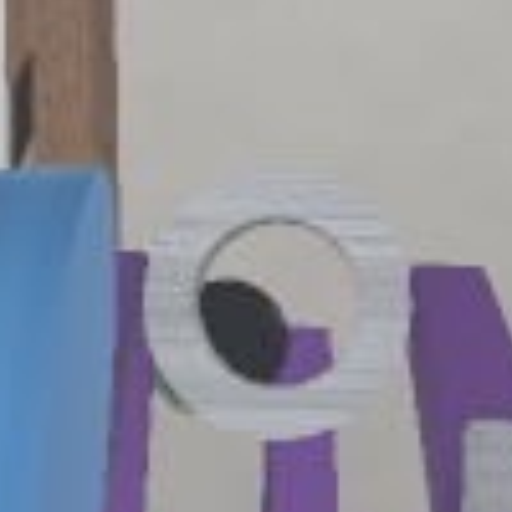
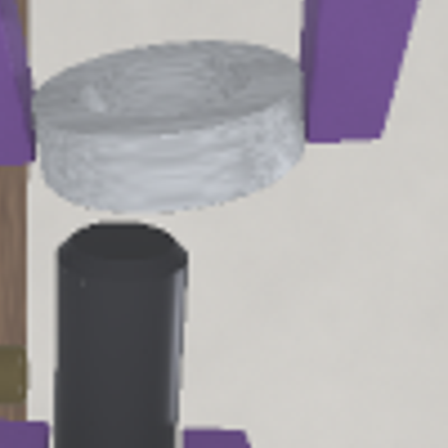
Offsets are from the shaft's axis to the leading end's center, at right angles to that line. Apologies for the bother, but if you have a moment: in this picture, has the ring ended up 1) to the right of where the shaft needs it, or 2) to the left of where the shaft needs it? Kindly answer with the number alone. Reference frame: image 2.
1

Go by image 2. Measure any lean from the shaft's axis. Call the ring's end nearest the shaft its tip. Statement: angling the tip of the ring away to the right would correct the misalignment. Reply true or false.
false

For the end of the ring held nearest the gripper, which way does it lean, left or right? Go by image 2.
left

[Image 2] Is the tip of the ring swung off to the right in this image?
Yes.

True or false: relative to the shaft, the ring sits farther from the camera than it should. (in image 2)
True

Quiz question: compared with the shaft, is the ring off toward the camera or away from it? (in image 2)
Away from it

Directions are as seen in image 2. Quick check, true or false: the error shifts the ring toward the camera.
False

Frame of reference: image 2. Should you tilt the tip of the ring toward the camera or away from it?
toward
